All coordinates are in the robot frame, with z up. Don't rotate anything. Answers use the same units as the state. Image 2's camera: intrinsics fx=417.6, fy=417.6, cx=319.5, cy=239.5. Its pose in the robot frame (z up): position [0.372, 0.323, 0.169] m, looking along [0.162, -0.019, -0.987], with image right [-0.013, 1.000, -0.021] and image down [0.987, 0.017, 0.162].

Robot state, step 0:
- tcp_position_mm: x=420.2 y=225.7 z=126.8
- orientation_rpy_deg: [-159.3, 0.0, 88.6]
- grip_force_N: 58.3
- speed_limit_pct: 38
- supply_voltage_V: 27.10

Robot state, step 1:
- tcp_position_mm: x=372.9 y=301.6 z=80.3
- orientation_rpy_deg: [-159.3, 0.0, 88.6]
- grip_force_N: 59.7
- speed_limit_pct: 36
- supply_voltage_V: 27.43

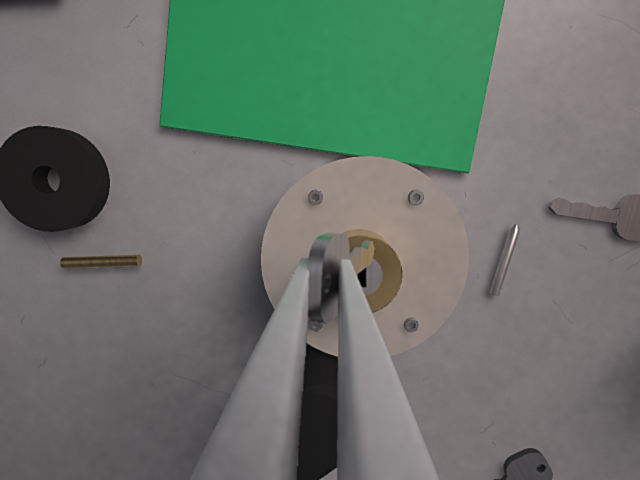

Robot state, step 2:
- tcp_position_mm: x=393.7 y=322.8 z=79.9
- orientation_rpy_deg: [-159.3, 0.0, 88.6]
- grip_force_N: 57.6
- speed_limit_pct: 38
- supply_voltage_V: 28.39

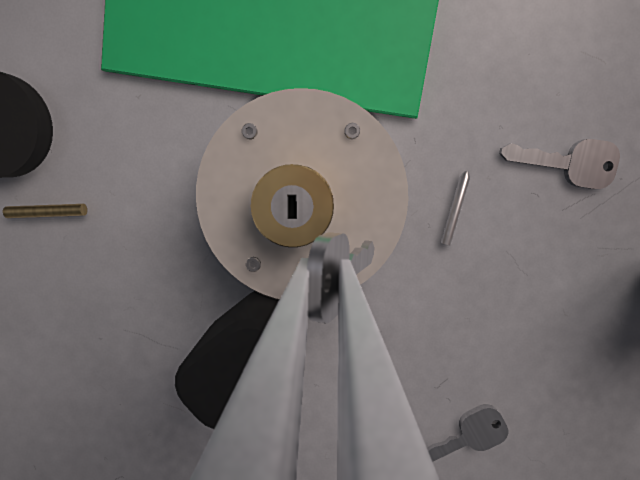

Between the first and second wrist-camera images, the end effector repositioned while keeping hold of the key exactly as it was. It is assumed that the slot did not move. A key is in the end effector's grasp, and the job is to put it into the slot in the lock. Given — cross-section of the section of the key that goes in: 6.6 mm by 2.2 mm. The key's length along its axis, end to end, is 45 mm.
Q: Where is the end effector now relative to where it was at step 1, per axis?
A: x=20.8 y=21.2 z=-0.4

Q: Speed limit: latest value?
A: 38%

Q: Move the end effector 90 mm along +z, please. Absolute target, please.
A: x=393.7 y=322.8 z=169.9
